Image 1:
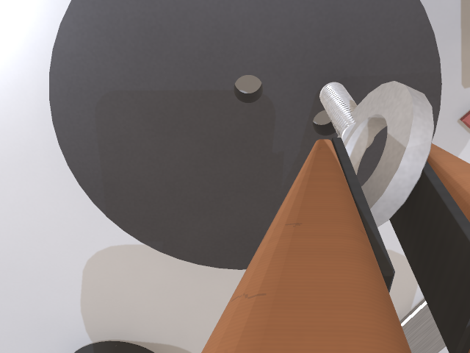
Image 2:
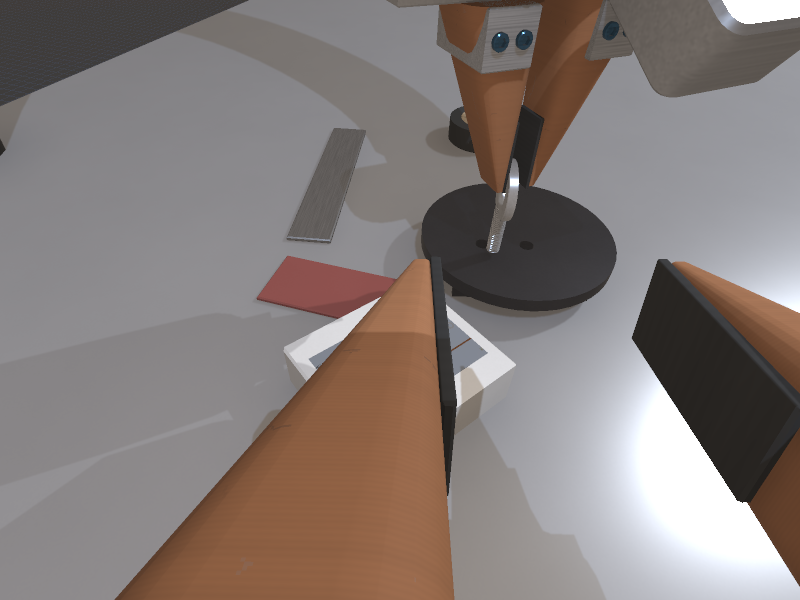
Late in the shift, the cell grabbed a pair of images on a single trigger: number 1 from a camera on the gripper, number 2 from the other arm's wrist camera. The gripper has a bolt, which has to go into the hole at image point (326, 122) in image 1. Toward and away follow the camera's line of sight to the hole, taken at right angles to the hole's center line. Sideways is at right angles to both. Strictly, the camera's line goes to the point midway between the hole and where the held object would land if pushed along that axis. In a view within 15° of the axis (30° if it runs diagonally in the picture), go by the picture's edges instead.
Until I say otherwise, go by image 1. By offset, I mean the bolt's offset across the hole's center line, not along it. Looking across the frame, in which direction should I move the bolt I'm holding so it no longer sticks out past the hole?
To the left.
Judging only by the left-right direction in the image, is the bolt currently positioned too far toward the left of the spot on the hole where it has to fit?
No
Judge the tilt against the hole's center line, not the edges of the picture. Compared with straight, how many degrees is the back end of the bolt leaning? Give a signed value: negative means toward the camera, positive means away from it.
-2°
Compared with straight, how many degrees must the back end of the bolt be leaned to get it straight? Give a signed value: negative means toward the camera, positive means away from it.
+2°
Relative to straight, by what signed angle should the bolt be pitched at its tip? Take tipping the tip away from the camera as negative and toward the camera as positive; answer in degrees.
+2°
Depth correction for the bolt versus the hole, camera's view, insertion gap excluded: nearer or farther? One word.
farther
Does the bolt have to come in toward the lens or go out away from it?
out
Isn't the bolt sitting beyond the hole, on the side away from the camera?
No
